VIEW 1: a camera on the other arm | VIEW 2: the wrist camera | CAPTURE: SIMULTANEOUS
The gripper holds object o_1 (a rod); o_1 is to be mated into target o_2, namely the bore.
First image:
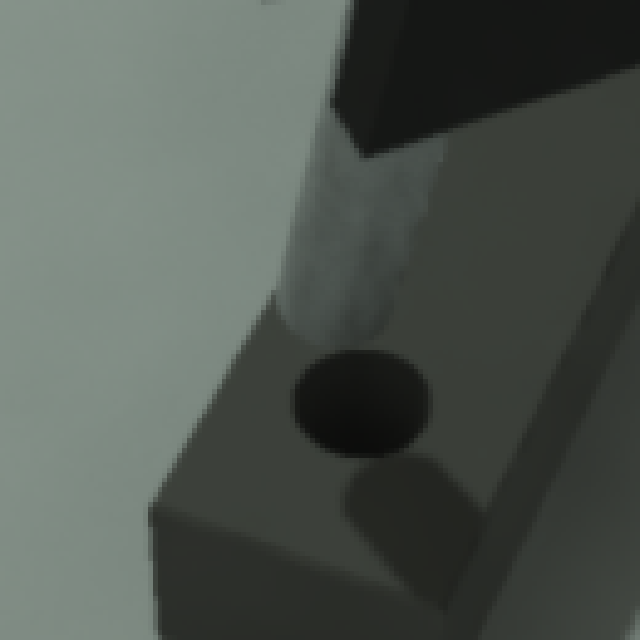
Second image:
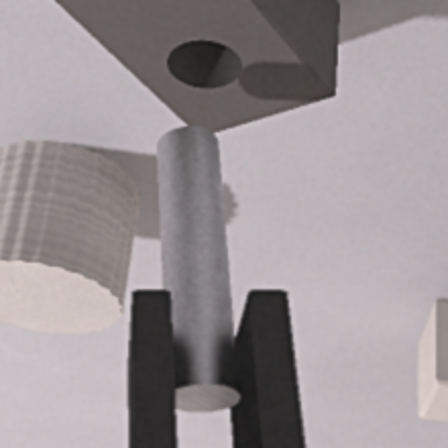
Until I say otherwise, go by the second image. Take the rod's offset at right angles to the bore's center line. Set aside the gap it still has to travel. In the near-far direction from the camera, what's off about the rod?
It's too far from the camera.
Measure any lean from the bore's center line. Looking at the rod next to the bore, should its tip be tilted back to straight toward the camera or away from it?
Its tip should be tilted back toward the camera.
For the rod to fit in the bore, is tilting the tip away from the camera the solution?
No
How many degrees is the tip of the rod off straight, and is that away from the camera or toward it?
5°, away from the camera
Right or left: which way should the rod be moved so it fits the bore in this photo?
right
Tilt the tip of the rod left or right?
Right
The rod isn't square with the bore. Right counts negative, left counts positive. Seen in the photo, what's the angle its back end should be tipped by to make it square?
9°
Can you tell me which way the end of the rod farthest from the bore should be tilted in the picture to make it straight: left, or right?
Left
